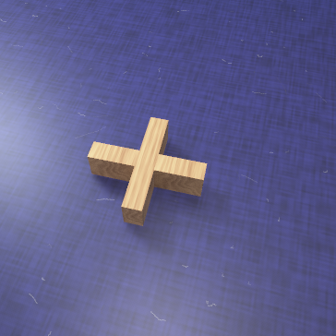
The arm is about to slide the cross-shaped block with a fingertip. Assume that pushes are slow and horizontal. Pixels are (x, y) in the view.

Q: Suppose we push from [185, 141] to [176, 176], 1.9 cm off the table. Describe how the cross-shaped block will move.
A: It slides, and turns clockwise by about 25° (seen from above).
